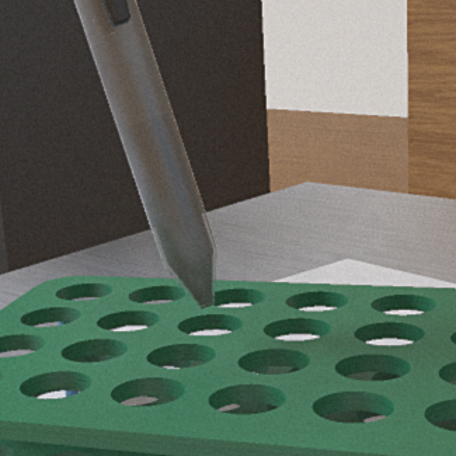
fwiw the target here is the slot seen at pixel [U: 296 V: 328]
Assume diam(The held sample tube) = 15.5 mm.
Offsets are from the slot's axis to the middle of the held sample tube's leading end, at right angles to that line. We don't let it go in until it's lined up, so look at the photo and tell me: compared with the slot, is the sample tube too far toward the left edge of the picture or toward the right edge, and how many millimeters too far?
Toward the left edge, 24.8 mm
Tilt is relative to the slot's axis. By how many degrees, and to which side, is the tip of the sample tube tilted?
15° to the right
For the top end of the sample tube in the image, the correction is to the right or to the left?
right
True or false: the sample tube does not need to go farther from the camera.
False
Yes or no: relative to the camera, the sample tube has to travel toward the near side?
No
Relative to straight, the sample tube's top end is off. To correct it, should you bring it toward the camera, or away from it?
toward
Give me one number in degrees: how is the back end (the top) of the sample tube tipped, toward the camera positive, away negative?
-7°
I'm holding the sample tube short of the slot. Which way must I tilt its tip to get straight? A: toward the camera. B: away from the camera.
B
